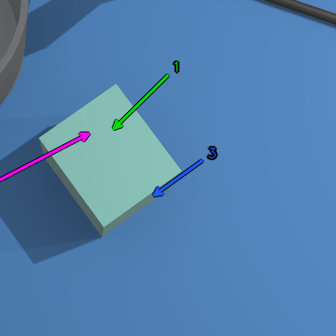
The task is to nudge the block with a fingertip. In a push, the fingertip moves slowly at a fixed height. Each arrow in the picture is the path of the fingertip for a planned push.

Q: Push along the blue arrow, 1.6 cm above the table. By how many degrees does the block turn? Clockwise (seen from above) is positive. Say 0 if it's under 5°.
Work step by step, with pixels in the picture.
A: The push goes from (201, 160) to (154, 194).
In the picture, it goes mostly left.
The center of mass is at (108, 164).
The push's line passes below the center of mass.
Pushing left, below the center of mass, turns it clockwise.
Answer: 24
